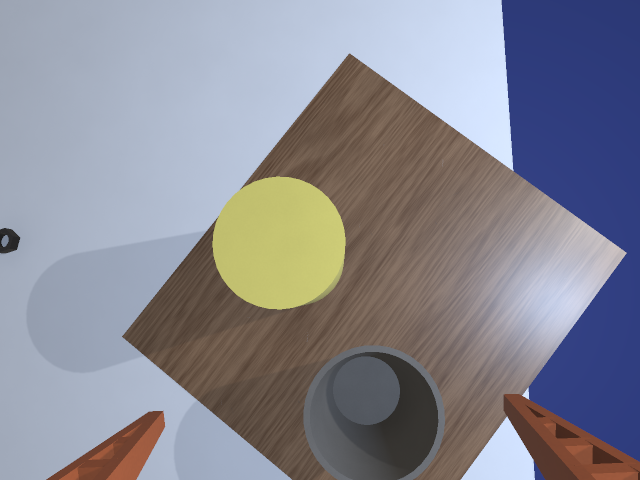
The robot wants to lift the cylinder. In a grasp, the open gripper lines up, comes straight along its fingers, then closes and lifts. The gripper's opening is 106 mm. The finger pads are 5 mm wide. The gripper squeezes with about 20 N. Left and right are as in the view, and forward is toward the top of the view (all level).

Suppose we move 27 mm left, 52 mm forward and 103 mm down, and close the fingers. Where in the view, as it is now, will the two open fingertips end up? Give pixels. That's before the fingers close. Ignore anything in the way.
[184, 270] and [384, 258]

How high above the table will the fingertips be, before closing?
95 mm

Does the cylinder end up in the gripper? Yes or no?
Yes
